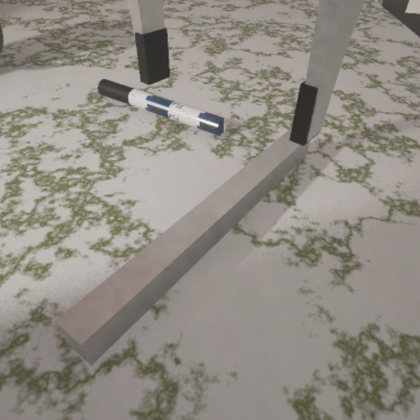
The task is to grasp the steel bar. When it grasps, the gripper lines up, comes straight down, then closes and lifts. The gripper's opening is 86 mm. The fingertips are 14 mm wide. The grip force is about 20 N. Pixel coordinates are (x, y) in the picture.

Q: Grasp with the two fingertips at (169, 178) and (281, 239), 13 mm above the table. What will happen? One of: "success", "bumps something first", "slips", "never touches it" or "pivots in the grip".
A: success
